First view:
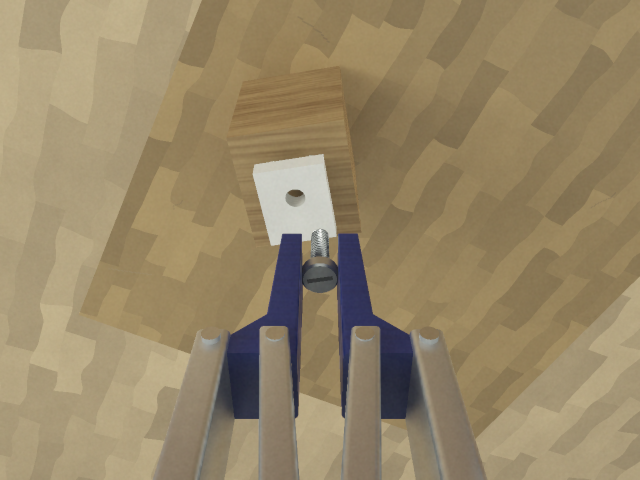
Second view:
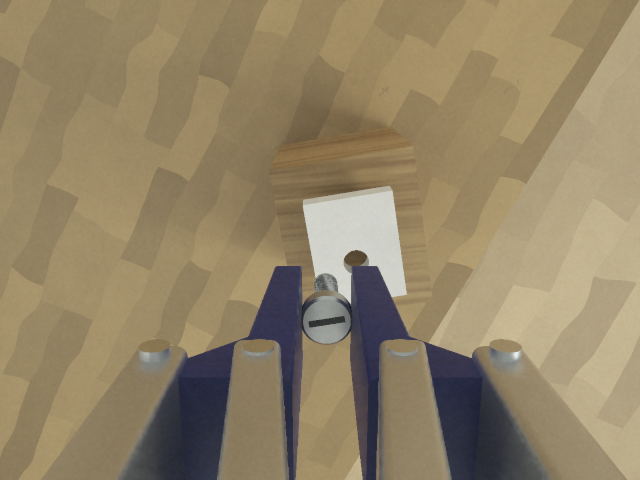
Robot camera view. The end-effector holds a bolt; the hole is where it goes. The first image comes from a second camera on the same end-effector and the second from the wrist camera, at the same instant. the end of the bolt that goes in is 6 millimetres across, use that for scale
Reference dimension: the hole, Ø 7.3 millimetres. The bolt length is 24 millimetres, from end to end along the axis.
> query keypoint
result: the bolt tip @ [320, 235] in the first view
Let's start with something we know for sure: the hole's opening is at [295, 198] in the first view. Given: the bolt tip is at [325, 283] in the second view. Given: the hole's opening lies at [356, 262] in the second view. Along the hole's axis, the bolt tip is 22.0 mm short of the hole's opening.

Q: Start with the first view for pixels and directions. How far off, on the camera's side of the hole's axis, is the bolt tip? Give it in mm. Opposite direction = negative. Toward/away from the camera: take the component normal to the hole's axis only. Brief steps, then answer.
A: The first view: tip at [320, 235], hole at [295, 198]
The second view: tip at [325, 283], hole at [356, 262]
Let g be the gap along the axis, d the offset away from the first view's camera, and s the offset to the right in the first view
s ≈ 8.9 mm
In the first view it looks 11.9 mm out along the axis: 0.51 g + 0.86 d - 0.03 s = 11.9
In the second view it looks 3.9 mm out along the axis: 0.31 g - 0.93 d - 0.21 s = 3.9
Solving: g = 22.0 mm, d = 1.1 mm
Final answer: -1.1
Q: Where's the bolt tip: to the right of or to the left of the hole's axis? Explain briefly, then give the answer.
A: Tip at [320, 235], hole at [295, 198]
Gap along the axis ≈ 22.0 mm
Pushed straight in, it lands at [320, 201]
Its miss has a component of 24.8 px to the right
Scale that way ≈ 2.77 px/mm
Offset = 24.8 / 2.77 = 9.0 mm
Final answer: right
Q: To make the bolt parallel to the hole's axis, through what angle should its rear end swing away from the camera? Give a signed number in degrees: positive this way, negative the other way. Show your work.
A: If it were straight, the bolt would be seen about 34° from end-on
It's seen about 34° from end-on
Its rear end leans 34 - 34 = 0°
Final answer: 0
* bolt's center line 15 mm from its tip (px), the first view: [320, 262]
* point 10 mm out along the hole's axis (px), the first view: [294, 212]
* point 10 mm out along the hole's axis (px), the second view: [358, 273]
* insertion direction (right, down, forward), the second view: [0.00, -0.27, 0.96]
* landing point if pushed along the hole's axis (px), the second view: [325, 257]
